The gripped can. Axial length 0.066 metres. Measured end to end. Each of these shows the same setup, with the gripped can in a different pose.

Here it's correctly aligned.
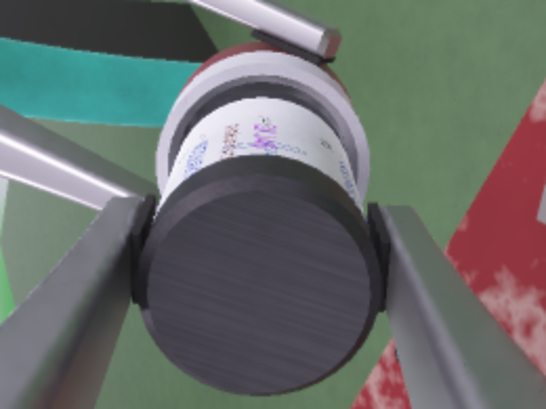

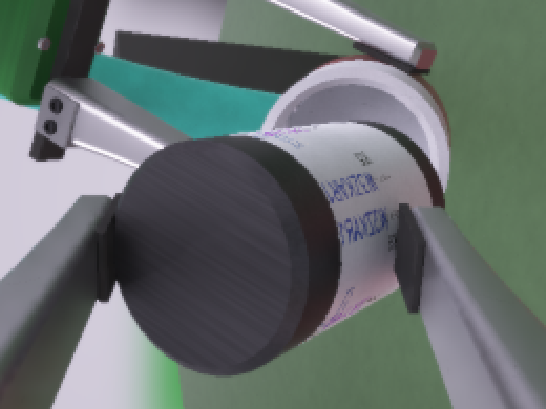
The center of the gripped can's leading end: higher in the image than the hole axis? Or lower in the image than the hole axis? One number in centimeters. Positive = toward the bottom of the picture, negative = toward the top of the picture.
0.33
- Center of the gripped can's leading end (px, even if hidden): [364, 206]
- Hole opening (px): [350, 163]
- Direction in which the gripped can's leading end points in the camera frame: [0.53, -0.13, 0.84]

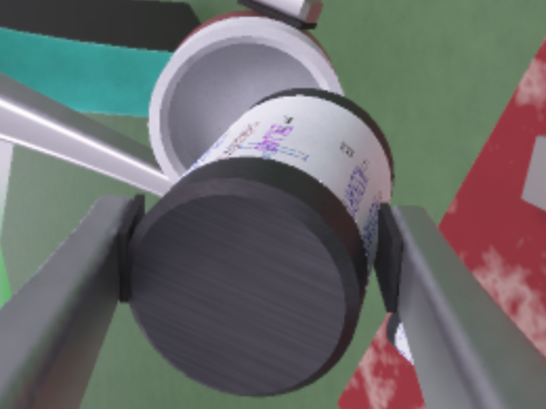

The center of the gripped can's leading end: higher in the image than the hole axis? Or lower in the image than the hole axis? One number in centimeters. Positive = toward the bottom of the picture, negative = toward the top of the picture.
0.53
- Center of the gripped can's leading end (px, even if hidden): [309, 169]
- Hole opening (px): [247, 125]
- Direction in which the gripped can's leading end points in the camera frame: [0.24, -0.35, 0.91]

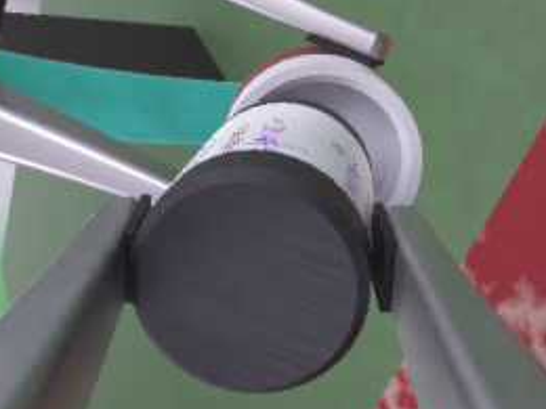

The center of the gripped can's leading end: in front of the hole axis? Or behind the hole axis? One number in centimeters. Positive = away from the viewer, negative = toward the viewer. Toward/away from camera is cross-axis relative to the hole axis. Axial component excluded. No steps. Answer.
-0.14
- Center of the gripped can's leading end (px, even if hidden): [288, 179]
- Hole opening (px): [320, 164]
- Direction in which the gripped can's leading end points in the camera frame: [0.15, -0.29, 0.95]

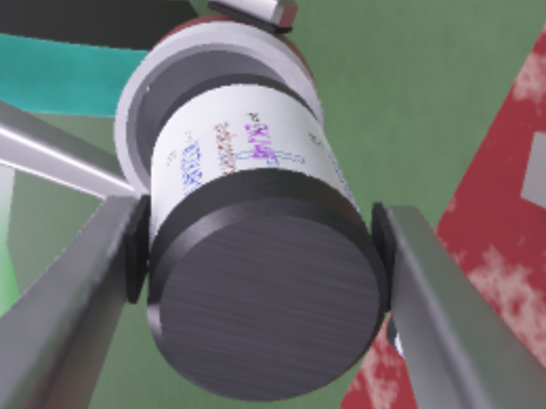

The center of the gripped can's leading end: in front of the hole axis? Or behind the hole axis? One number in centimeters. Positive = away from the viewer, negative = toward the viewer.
0.07
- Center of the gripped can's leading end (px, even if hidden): [238, 152]
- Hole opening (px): [219, 137]
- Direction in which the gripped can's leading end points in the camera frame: [-0.09, -0.44, 0.89]
